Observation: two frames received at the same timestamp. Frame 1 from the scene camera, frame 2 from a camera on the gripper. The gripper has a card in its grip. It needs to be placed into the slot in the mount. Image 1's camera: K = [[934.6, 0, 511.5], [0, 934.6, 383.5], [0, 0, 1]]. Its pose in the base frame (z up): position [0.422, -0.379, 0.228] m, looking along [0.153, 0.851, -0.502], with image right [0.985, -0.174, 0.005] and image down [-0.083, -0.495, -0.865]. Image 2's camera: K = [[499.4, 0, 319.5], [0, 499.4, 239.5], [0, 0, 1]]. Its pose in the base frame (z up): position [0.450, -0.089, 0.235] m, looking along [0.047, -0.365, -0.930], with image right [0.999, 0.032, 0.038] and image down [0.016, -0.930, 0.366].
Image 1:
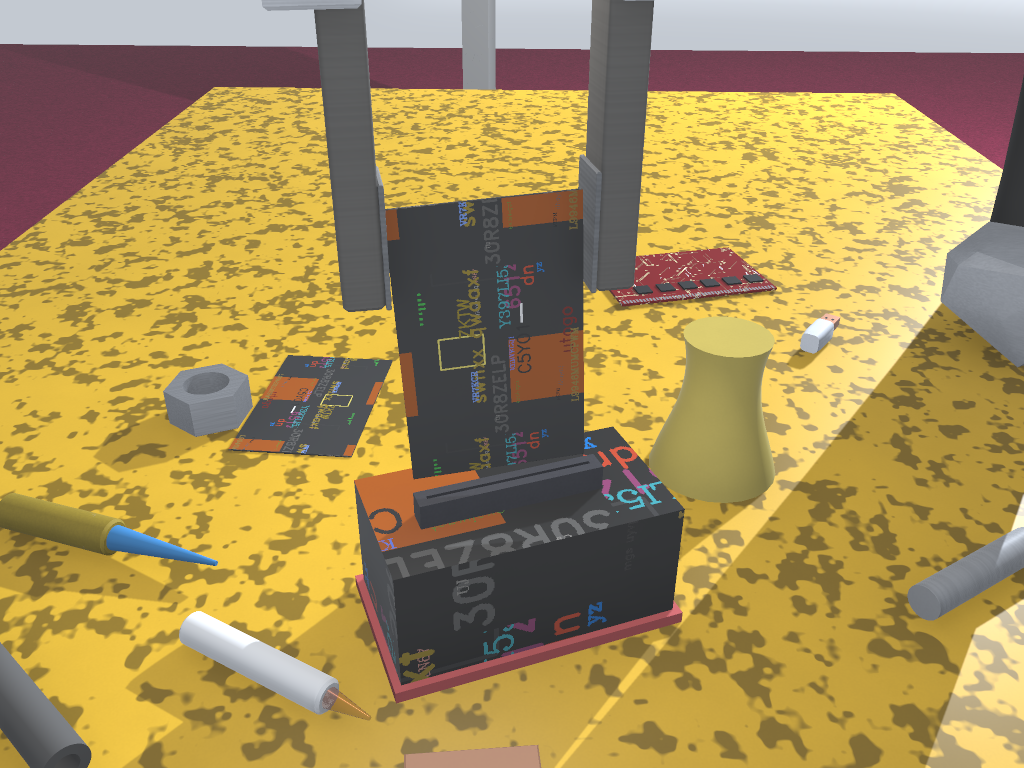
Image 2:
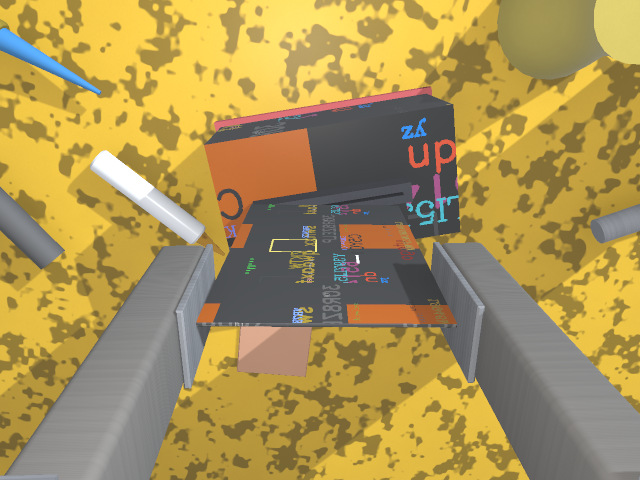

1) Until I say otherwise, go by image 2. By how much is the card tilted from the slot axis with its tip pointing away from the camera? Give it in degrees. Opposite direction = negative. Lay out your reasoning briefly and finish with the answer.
Tip at (324, 205)
50 mm back along its center line: (325, 258)
If it were straight, that would be at (333, 261)
The difference has a component of 4.0 px closer to the camera
At about 3.33 px/mm, that's 4.0 / 3.33 = 1.2 mm
Its tail end leans asin(1.2 / 50) = 1° that way, so its tip points farther from the camera
So: 1
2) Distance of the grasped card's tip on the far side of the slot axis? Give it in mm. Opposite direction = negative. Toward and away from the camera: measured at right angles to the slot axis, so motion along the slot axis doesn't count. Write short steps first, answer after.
Image 2: tip at (324, 205), slot at (332, 204)
Image 1: tip at (499, 465), slot at (510, 479)
Let g be the gap along the axis, d the offset away from image 2's camera, and s the offset to the right in image 2
s ≈ -2.9 mm
In image 2 it looks -0.1 mm out along the axis: 0.31 g + 0.95 d + 0.02 s = -0.1
In image 1 it looks 4.2 mm out along the axis: 0.81 g - 0.54 d + 0.22 s = 4.2
Solving: g = 4.9 mm, d = -1.6 mm
So: -1.6
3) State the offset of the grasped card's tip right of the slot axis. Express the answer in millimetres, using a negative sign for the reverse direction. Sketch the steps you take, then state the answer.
Tip at (324, 205), slot at (332, 204)
Gap along the axis ≈ 4.8 mm
Pushed straight in, it lands at (324, 202)
Its miss has a component of 7.6 px left
Scale that way ≈ 2.65 px/mm
Offset = 7.6 / 2.65 = 2.9 mm
So: -2.9
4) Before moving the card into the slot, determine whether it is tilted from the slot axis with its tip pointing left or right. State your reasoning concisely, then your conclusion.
Tip at (324, 205)
50 mm back along its center line: (325, 258)
If it were straight, that would be at (333, 261)
The difference has a component of 7.3 px left
At about 3.65 px/mm, that's 7.3 / 3.65 = 2.0 mm
Its tail end leans asin(2.0 / 50) = 2° that way, so its tip points right
So: Right
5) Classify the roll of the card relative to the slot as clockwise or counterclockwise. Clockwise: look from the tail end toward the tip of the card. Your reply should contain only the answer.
Clockwise
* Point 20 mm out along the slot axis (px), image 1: (510, 425)
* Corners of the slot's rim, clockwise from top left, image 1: (429, 495), (585, 461), (587, 463), (430, 498)
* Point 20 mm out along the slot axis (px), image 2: (336, 222)
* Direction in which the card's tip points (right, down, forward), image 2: [0.01, -0.35, 0.94]
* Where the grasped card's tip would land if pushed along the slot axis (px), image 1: (499, 478)
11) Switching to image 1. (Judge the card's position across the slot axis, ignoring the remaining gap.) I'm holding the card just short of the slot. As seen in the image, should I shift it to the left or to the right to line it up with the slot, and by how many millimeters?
To the right, 3.3 mm
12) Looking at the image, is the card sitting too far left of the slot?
Yes
